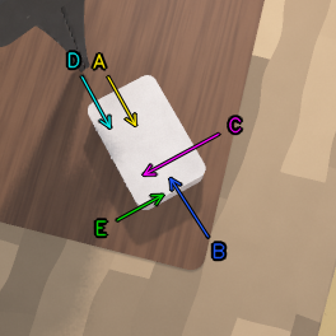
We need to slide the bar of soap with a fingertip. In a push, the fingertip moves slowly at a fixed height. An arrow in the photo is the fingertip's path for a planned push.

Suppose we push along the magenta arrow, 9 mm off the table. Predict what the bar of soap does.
It slides, and turns clockwise by about 40° (seen from above).
